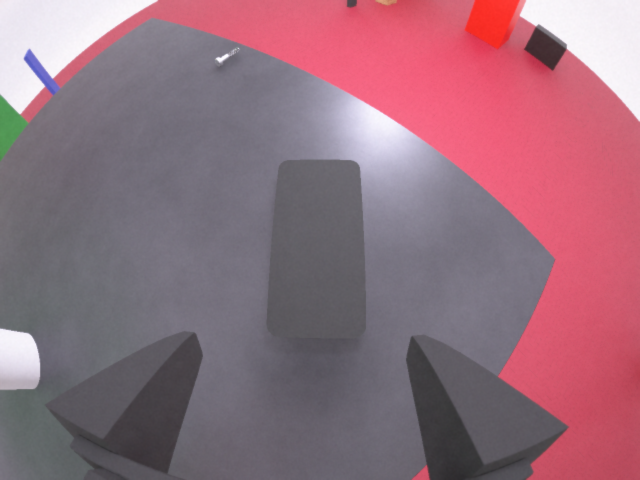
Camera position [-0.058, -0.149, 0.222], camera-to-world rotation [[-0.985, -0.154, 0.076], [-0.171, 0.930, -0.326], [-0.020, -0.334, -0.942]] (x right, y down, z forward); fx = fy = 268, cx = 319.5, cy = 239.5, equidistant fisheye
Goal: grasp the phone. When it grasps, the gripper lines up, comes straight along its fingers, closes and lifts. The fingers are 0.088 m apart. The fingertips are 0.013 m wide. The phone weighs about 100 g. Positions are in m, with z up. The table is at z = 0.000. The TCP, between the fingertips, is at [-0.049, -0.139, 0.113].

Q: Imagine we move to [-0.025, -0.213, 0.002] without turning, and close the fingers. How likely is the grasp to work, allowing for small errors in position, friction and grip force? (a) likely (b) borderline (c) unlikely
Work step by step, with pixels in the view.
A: Open fingertips: [251, 250] and [352, 249]
Their height above the table: 0.002 m
Way in: a finger hits the phone at [359, 264].
Answer: c

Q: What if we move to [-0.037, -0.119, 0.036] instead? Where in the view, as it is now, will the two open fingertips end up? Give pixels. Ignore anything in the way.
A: [227, 363] and [353, 367]

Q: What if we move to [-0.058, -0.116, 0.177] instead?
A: [103, 445] and [514, 460]
